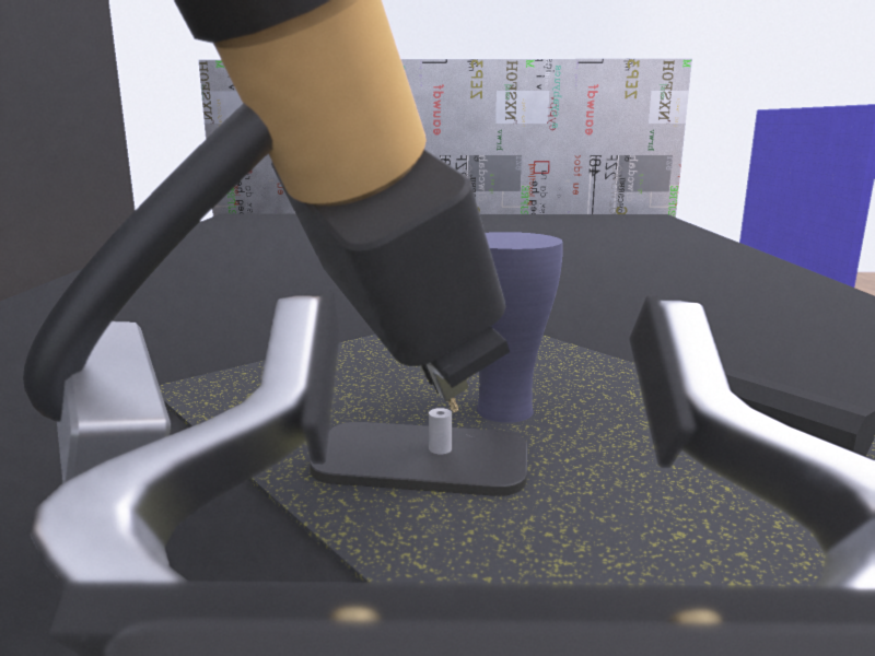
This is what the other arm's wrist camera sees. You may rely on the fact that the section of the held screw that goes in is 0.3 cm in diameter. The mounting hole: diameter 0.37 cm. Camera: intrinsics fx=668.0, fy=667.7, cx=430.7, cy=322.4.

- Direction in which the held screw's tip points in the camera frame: [0.28, 0.71, 0.65]
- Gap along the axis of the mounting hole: 0.8 mm
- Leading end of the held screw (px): (455, 409)
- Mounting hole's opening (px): (440, 412)
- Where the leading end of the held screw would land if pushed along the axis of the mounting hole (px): (455, 411)
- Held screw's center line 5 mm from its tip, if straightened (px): (455, 398)
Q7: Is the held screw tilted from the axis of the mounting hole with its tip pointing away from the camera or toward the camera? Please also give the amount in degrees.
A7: Can't tell exactly from this view: somewhere between 21 degrees away and 60 degrees away. A closer look or another angle would help.
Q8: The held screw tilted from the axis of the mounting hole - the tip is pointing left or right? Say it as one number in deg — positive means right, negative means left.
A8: 16
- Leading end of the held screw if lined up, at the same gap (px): (440, 411)
